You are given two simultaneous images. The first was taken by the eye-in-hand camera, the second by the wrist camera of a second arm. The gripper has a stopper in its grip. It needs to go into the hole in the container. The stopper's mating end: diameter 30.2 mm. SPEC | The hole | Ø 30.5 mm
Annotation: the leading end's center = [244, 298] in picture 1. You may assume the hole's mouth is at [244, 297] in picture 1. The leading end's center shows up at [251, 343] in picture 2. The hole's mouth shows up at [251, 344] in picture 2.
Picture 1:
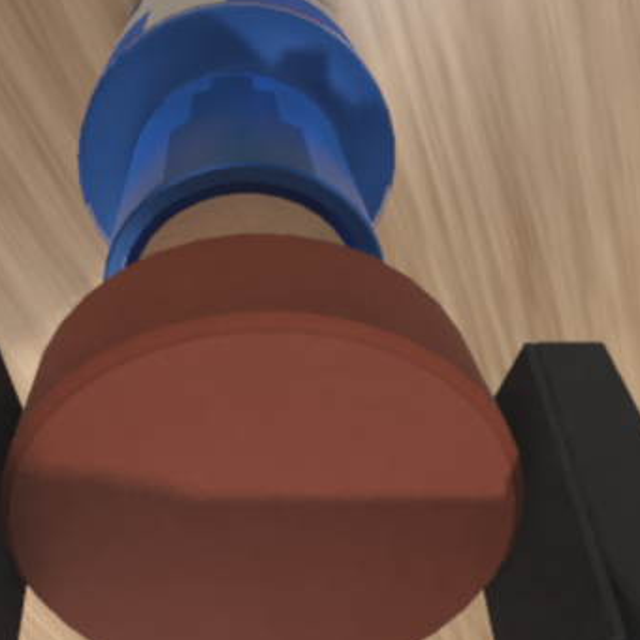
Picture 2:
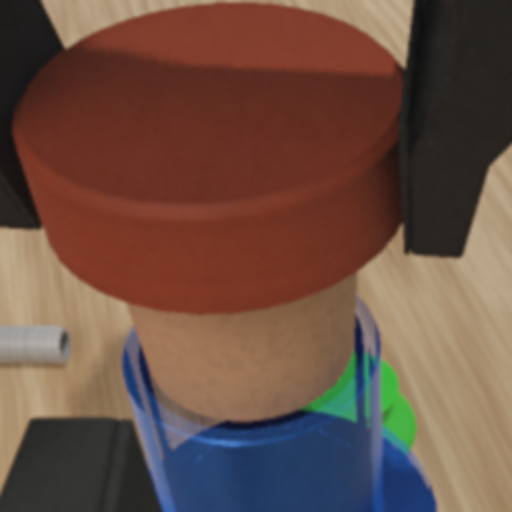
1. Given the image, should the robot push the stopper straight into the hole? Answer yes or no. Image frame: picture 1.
Yes. It's lined up and straight, so guide it straight in.
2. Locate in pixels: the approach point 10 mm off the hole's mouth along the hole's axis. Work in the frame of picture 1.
[247, 343]
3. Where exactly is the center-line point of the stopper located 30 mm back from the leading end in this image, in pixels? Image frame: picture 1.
[255, 470]
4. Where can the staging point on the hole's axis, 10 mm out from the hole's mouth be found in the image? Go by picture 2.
[243, 288]
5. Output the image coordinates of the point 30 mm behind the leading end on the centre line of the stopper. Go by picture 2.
[223, 153]
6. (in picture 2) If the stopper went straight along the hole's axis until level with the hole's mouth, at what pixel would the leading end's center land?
[251, 344]
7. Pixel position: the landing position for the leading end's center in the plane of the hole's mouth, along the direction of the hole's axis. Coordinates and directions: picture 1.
[244, 297]
